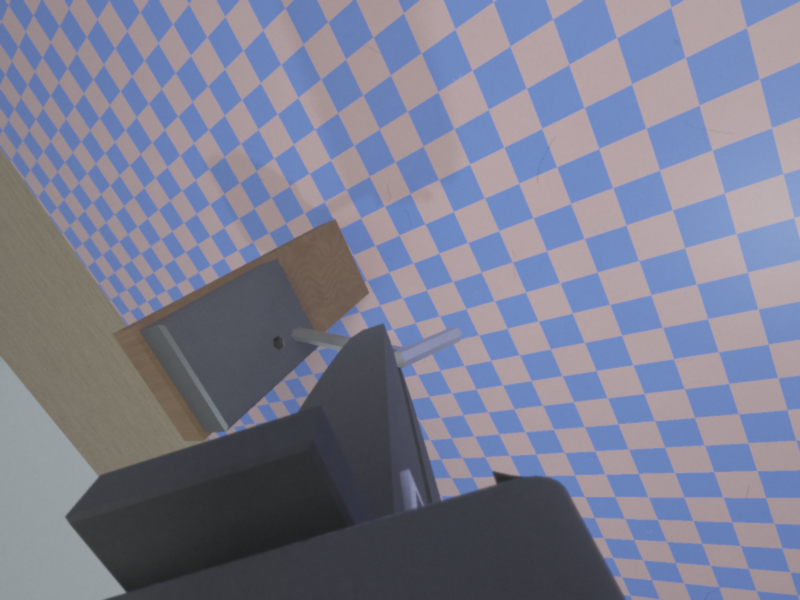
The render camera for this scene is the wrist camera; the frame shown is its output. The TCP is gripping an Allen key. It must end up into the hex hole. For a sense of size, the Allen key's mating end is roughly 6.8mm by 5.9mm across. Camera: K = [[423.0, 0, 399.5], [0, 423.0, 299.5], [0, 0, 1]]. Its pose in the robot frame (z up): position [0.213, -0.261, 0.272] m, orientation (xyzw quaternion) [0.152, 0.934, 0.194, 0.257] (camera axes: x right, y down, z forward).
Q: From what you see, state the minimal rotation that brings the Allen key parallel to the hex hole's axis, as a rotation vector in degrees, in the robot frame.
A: [0, -19, 5]
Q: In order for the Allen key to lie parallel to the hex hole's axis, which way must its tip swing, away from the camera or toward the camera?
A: Toward
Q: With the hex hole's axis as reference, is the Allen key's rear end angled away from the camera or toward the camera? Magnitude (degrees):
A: 16 degrees toward
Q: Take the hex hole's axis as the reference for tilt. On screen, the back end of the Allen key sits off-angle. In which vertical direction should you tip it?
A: Up
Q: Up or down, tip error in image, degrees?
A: Up 12°
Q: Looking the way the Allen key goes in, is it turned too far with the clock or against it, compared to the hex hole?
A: With it
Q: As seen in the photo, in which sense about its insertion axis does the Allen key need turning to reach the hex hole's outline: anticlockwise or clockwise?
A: anticlockwise
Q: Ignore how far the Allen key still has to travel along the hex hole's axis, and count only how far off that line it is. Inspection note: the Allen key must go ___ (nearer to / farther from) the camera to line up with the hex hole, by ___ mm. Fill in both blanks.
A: Nearer to, 3 mm
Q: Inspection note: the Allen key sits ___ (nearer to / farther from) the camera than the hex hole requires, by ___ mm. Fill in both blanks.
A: Farther from, 3 mm
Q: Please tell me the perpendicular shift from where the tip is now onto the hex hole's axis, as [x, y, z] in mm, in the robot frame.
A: [0.0, 1.5, 3.6]
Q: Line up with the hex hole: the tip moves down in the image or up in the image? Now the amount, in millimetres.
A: 3 mm down
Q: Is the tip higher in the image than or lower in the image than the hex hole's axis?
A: Higher
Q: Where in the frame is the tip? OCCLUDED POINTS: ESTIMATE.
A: x=297, y=333
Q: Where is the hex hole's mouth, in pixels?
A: x=278, y=342
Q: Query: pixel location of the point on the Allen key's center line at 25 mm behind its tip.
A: x=322, y=339
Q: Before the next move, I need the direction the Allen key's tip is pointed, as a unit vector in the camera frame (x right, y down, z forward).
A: [-0.67, -0.04, 0.74]
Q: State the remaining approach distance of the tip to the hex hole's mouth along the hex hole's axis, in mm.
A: 12 mm
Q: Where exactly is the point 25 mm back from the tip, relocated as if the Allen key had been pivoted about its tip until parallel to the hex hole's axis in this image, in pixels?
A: x=332, y=326
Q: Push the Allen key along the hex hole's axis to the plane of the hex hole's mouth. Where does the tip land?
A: x=281, y=336
